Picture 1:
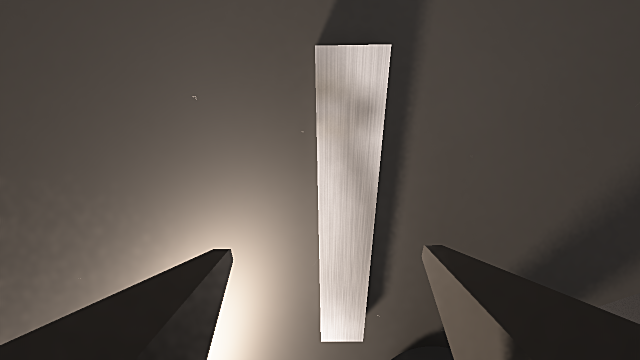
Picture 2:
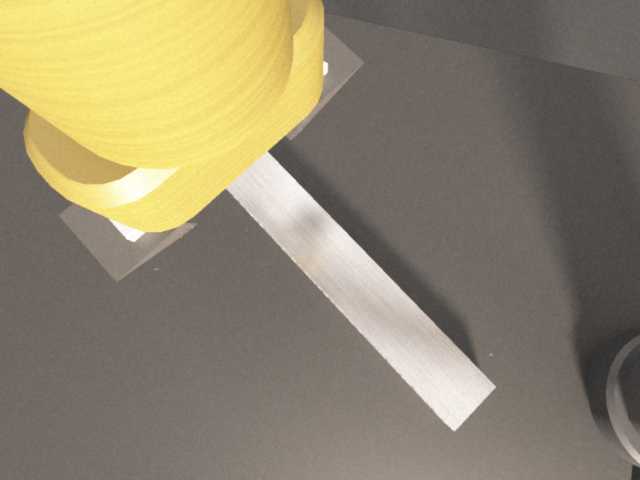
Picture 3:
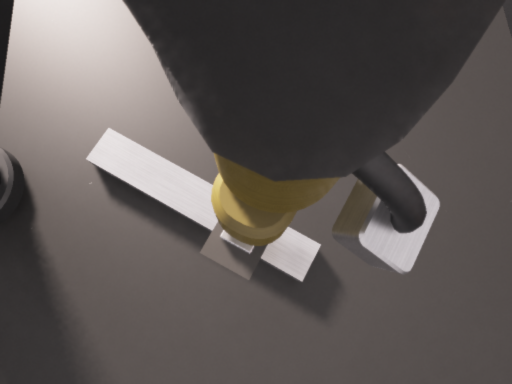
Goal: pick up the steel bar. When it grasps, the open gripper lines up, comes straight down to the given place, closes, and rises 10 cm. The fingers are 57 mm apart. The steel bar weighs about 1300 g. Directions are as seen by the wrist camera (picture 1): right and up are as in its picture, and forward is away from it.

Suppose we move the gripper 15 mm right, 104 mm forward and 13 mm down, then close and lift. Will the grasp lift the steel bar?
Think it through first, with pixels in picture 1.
Open fingertips: (303, 230) and (385, 229)
Their height above the table: 12 mm
Way in: clear.
The fingers overlap it by 7 mm from their tips.
Width at the pads: 36 mm
Once gripped, the pads press on it head-on.
Weight: about 1300 g
Center of mass: (344, 227), 1 mm horizontally from the middle of where it's gripped
The pads can hold that.
Answer: Yes

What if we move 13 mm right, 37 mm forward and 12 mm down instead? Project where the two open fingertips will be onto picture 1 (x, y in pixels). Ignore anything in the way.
(290, 256) and (420, 254)

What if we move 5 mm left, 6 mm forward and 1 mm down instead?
(223, 252) and (400, 249)
